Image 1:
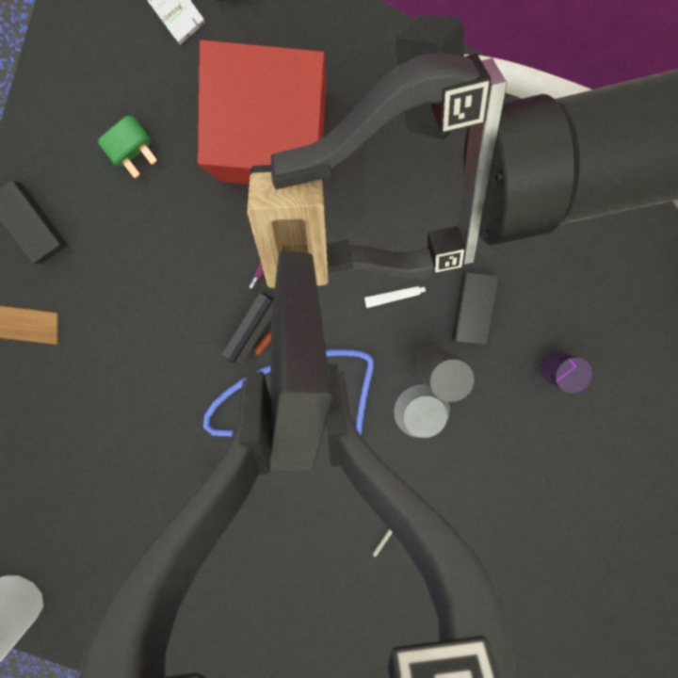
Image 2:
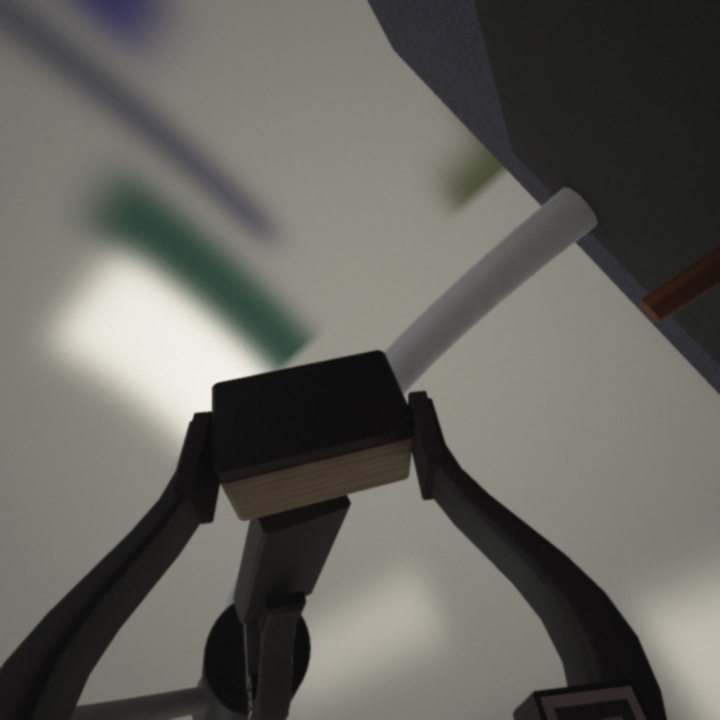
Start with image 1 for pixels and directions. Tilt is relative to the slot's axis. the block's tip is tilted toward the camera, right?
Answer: no

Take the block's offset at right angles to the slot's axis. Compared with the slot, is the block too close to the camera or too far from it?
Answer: Too close

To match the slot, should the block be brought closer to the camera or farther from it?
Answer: Farther

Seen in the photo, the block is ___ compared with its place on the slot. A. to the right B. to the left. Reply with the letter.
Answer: B

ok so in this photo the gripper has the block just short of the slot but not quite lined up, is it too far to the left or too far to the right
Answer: too far to the left

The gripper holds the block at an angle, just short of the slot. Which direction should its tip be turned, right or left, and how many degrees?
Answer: Right, 2 degrees

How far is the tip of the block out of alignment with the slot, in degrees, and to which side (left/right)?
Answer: 2 degrees, left

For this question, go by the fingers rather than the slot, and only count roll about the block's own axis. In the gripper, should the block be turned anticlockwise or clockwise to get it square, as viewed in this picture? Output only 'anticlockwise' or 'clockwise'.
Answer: anticlockwise

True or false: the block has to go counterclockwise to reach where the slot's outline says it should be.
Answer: True.

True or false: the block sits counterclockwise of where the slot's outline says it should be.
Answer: False.
